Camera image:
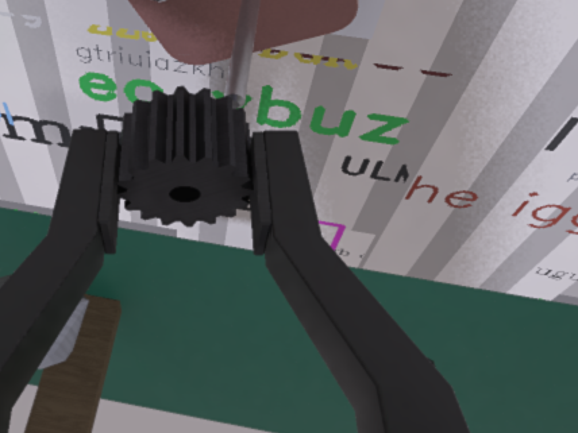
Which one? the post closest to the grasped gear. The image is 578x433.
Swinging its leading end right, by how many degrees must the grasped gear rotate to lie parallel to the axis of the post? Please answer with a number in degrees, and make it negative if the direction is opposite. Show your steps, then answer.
Leading end at [185, 127]
10 mm back along its center line: [185, 162]
If it were straight, that would be at [177, 162]
The difference has a component of 7.5 px right
At about 4.45 px/mm, that's 7.5 / 4.45 = 1.7 mm
Its rear end leans asin(1.7 / 10) = 10° that way, so its leading end points left
=> 10
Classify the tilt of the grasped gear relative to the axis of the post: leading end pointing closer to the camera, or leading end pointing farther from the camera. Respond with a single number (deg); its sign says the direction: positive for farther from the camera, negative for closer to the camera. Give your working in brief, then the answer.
Leading end at [185, 127]
10 mm back along its center line: [185, 162]
If it were straight, that would be at [177, 162]
The difference has a component of 0.5 px closer to the camera
At about 2.42 px/mm, that's 0.5 / 2.42 = 0.2 mm
Its rear end leans asin(0.2 / 10) = 1° that way, so its leading end points farther from the camera
=> 1
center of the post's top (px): [233, 104]
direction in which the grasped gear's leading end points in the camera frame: [0.00, -0.78, 0.63]
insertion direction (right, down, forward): [0.18, -0.77, 0.61]
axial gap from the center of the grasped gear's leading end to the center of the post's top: 10.6 mm
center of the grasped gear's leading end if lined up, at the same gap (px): [227, 138]
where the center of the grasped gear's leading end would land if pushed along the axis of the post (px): [192, 93]
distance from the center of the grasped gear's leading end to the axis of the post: 10.4 mm
